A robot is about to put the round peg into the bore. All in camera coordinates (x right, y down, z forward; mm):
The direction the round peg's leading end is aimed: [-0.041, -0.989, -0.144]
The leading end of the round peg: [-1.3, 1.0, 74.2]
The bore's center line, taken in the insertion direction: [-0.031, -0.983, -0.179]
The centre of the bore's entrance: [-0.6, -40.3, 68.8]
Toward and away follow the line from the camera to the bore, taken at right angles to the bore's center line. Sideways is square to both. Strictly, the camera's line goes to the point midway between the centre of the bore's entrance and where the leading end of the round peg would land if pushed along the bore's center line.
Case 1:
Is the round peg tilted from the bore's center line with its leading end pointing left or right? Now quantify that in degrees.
left, 1°

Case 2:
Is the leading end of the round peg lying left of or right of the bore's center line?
left

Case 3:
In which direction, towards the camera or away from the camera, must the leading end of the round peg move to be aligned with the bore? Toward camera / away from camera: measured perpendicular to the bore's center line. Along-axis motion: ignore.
away

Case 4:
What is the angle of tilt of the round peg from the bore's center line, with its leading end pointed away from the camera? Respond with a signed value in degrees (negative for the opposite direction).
2
